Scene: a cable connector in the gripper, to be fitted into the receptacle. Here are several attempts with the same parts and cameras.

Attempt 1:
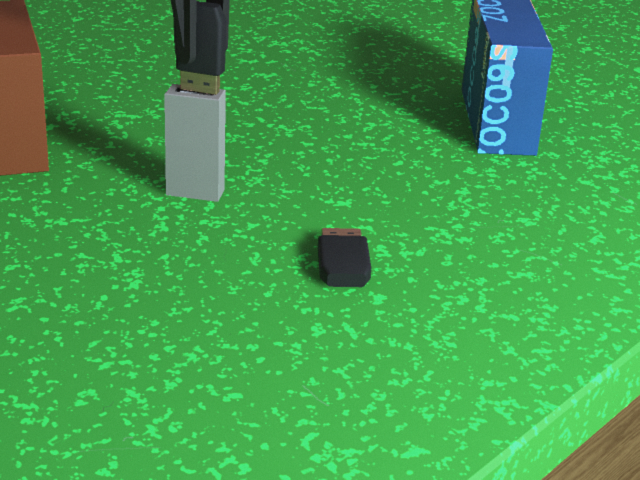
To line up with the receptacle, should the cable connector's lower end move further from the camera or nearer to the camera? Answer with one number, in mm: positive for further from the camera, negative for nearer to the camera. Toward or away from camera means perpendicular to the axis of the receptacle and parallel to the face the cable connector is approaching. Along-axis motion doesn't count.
0.8

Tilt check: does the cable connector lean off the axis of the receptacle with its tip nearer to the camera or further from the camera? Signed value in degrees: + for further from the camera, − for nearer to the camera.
-3

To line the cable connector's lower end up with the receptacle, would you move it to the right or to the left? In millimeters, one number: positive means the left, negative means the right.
2.1

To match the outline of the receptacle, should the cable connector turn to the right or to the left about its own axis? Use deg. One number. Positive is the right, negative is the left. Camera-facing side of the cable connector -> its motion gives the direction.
6

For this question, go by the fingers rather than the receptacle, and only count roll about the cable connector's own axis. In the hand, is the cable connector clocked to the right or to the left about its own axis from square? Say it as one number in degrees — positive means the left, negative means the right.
-29
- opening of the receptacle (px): [195, 91]
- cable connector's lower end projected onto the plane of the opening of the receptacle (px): [200, 92]
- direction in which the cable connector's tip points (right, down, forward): [-0.06, 0.89, 0.45]

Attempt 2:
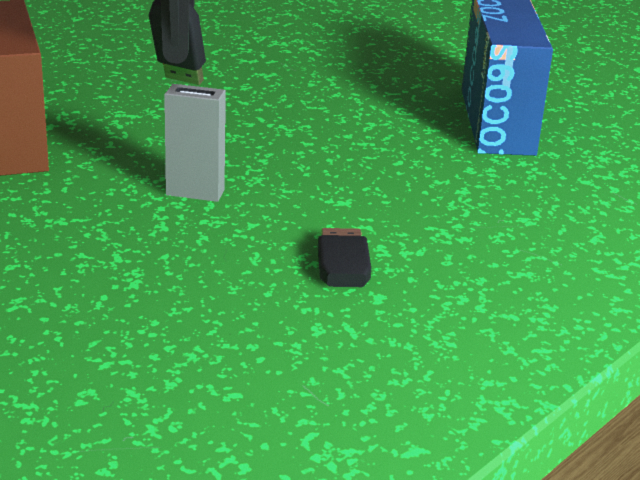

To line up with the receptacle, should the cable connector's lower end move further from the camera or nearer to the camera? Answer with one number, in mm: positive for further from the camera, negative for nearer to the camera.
4.5

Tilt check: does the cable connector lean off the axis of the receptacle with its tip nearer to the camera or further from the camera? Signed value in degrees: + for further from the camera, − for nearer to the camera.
15

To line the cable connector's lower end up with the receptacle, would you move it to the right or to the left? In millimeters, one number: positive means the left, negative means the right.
-4.6

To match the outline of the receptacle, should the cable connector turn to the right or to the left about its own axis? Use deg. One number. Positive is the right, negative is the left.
14

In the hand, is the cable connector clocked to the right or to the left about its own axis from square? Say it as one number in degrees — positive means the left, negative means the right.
24
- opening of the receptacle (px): [195, 91]
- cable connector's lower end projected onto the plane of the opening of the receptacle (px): [184, 95]
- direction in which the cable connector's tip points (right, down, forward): [0.06, 0.70, 0.71]

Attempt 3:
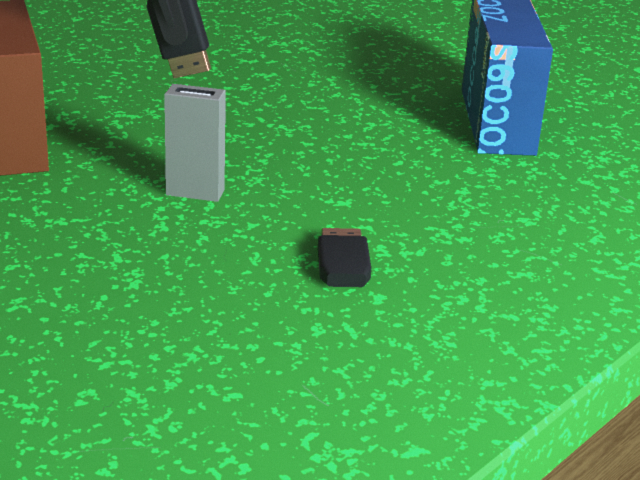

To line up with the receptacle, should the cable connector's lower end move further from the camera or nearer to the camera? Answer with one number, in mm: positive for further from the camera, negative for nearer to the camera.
-3.5

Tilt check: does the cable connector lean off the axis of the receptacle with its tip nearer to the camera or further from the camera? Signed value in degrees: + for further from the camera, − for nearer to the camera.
-11

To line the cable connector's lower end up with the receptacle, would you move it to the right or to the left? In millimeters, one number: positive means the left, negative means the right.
-1.2

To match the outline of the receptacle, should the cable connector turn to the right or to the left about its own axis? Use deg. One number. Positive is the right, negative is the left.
-1

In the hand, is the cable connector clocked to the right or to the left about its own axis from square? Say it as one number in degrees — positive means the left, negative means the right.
0
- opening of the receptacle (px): [195, 91]
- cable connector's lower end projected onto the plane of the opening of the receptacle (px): [192, 88]
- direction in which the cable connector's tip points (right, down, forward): [0.25, 0.91, 0.34]

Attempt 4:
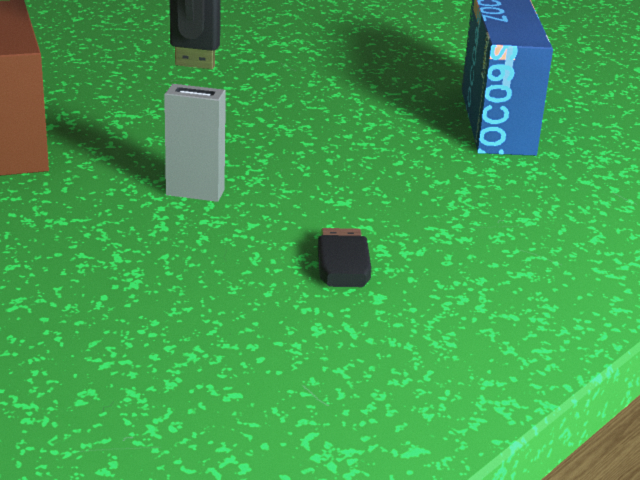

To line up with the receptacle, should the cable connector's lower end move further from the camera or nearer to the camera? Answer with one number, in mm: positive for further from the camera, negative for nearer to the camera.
0.0

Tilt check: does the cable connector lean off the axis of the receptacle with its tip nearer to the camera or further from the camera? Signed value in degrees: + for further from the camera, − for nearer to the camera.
0

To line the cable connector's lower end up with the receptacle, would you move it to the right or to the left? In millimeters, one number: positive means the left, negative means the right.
0.0

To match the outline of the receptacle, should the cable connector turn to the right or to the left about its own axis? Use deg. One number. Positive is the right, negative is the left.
0

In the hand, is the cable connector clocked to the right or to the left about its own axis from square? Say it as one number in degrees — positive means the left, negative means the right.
0
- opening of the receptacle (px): [195, 91]
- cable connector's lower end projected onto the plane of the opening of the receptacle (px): [195, 91]
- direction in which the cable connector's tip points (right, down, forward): [-0.05, 0.87, 0.50]

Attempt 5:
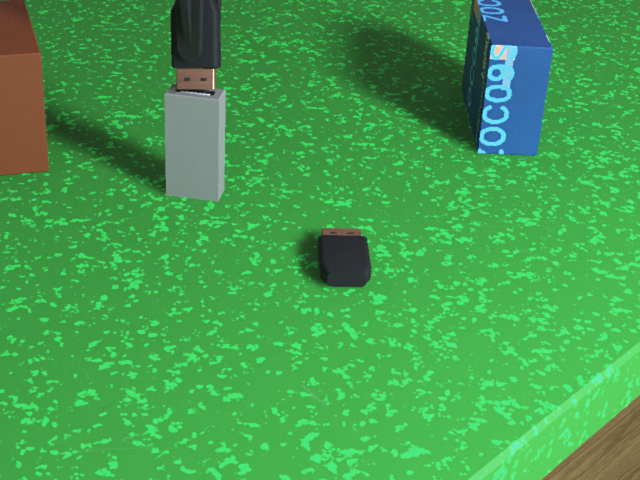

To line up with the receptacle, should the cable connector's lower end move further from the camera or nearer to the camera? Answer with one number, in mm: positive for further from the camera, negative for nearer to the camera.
3.4

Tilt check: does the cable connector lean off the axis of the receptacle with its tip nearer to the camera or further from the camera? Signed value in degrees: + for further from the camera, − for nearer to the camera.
-19

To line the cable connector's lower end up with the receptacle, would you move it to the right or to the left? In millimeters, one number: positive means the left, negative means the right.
0.6

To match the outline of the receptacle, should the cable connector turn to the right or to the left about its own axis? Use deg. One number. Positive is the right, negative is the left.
0

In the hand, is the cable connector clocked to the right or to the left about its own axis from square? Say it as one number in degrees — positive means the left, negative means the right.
-12
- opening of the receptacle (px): [195, 91]
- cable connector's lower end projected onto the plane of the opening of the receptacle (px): [196, 94]
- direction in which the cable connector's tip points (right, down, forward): [0.00, 0.98, 0.19]
